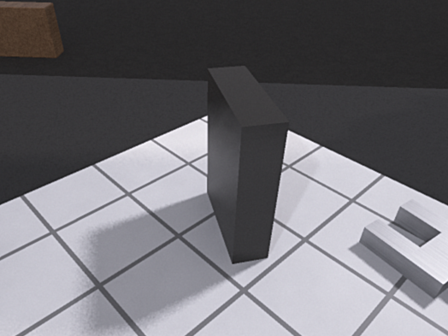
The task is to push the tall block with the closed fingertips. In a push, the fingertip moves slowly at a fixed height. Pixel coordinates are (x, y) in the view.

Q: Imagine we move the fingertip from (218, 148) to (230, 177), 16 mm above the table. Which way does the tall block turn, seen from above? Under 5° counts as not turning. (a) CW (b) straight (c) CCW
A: b
